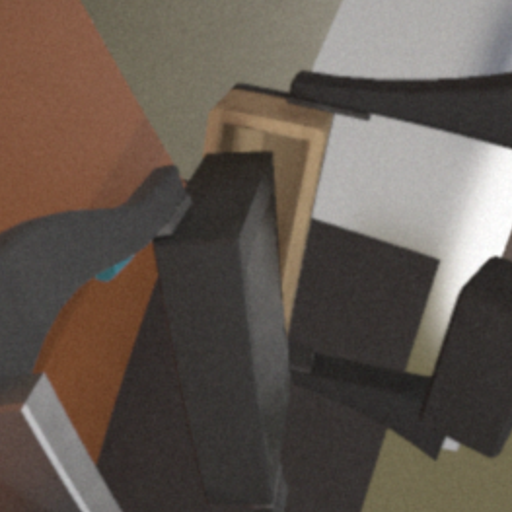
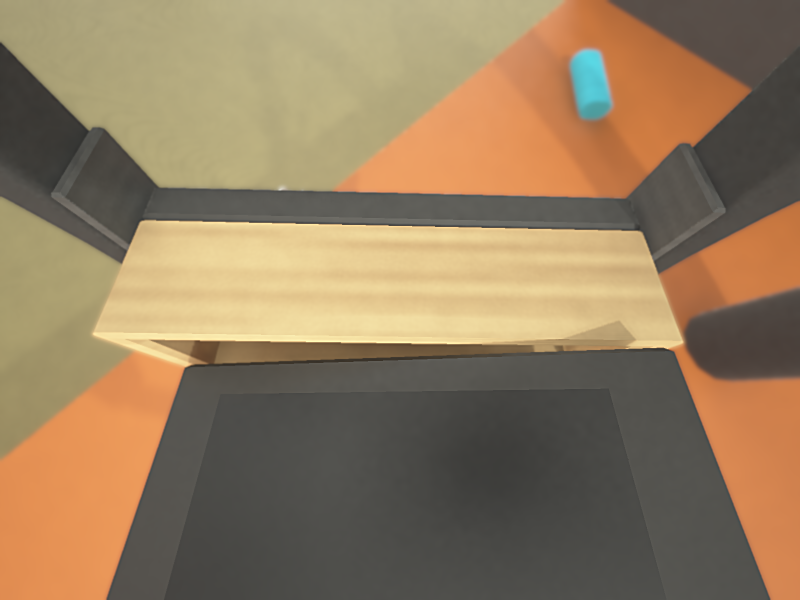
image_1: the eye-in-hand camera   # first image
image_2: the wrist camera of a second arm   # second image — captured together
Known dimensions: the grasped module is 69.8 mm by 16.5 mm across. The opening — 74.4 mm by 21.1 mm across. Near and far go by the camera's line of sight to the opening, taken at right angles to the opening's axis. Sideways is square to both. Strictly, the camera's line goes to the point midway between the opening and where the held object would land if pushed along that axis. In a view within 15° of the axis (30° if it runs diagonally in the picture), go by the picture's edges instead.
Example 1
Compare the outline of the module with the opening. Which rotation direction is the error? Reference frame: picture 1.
Counterclockwise

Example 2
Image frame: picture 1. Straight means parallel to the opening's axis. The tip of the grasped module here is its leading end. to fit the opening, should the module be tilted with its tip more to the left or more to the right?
right

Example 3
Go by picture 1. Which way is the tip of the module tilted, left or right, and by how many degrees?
Left, 2.5 degrees

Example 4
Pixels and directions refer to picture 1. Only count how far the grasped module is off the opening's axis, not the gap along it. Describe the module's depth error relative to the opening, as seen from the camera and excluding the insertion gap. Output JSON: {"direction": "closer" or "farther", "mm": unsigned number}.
{"direction": "farther", "mm": 1.1}

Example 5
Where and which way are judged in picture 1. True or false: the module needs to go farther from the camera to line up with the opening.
False

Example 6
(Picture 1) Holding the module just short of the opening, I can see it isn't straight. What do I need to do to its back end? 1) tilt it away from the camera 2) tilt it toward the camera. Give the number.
1

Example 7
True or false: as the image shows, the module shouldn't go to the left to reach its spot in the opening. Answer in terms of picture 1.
False

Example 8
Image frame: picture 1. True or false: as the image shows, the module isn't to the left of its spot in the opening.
True

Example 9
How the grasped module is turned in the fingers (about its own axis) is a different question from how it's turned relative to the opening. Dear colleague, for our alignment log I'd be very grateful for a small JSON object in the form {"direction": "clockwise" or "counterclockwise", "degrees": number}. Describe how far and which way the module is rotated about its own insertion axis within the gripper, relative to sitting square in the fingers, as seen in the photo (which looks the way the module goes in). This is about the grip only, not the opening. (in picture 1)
{"direction": "clockwise", "degrees": 10.0}

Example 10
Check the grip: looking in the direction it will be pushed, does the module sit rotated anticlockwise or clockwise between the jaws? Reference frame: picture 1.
It sits rotated clockwise between the jaws.

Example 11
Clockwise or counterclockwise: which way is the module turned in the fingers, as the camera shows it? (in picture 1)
clockwise
